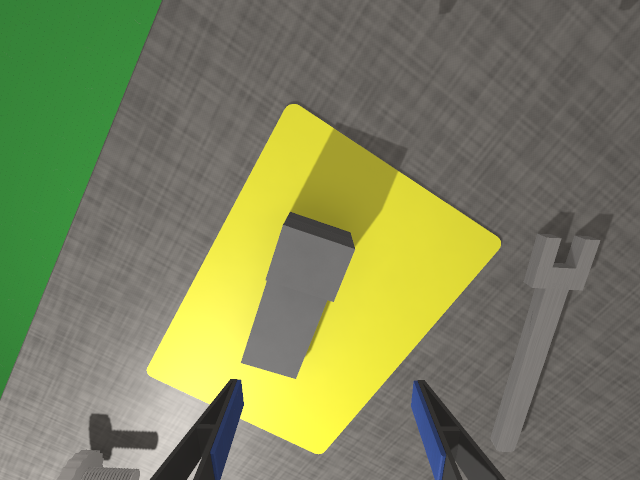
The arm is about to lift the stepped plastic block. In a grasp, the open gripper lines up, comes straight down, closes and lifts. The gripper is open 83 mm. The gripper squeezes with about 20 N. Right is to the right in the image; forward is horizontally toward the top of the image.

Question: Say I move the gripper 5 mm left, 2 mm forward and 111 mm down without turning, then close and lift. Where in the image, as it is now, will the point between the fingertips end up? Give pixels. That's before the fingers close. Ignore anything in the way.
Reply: [320, 285]

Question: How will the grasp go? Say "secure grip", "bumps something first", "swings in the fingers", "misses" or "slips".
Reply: bumps something first
